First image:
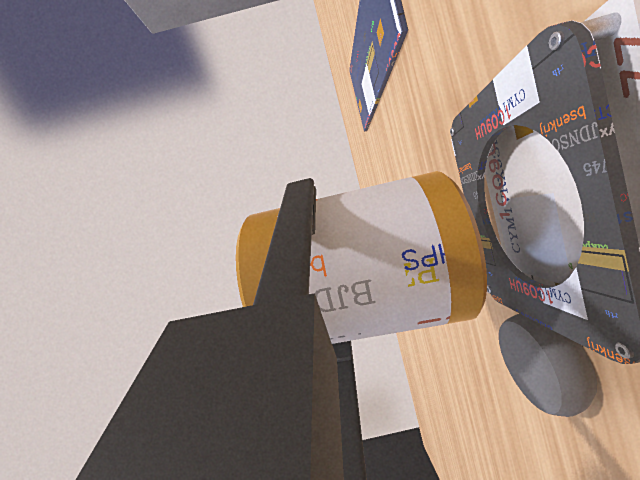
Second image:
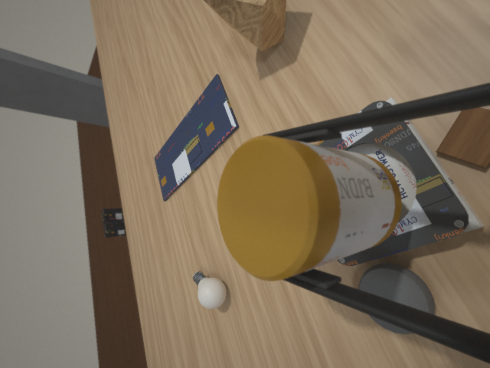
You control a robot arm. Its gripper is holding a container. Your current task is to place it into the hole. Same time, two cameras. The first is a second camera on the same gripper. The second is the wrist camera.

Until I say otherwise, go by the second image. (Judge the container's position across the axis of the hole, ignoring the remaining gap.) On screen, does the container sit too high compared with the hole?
No
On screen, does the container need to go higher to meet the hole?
Yes
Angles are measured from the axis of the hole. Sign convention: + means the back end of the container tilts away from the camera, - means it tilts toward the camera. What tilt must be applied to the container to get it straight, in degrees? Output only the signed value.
-2
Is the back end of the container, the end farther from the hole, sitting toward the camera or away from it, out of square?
Away from it
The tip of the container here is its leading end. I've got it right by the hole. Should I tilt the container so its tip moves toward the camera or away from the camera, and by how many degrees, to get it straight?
Tip away from the camera, 2°
